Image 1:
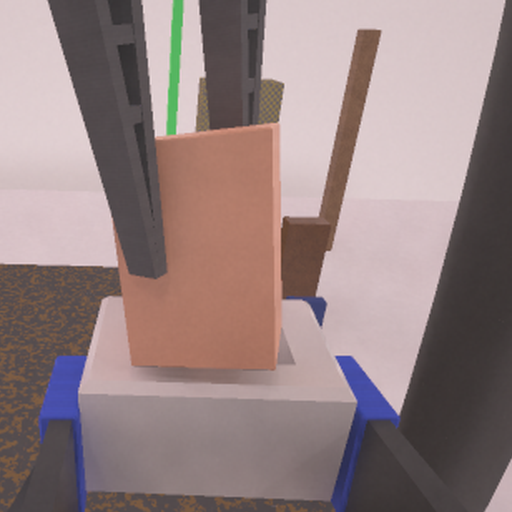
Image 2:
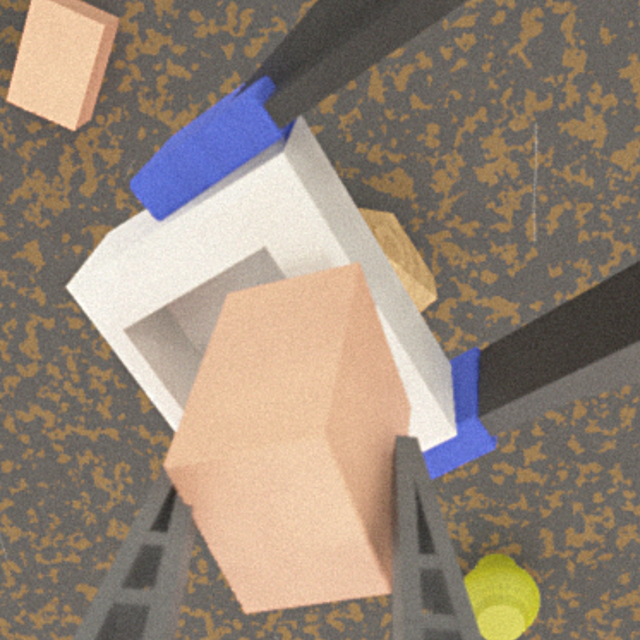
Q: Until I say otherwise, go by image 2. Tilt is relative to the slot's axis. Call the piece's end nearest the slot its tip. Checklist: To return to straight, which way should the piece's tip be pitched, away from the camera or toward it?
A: The tip should be pitched 11° away from the camera.
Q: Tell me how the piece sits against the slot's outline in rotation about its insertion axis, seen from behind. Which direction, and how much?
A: Clockwise, 13 degrees
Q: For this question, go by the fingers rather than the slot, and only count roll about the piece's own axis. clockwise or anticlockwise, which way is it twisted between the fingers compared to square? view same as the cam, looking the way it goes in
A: anticlockwise
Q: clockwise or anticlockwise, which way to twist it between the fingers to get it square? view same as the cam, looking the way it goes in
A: clockwise
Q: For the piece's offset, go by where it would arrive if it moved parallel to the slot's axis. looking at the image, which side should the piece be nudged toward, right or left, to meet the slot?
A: left
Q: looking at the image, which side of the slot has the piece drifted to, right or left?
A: right
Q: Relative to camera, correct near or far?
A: Far
